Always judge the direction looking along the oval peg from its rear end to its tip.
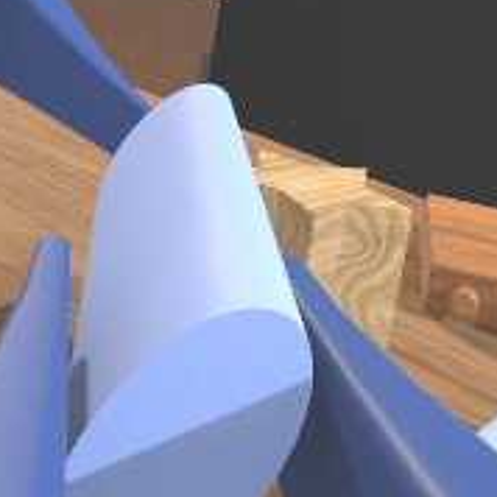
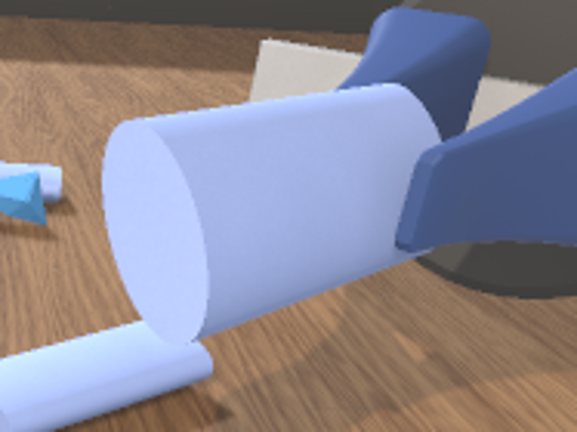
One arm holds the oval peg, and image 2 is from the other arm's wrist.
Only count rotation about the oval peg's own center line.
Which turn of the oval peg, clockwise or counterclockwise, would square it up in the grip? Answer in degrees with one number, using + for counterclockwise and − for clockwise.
+29
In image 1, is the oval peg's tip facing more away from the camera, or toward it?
away
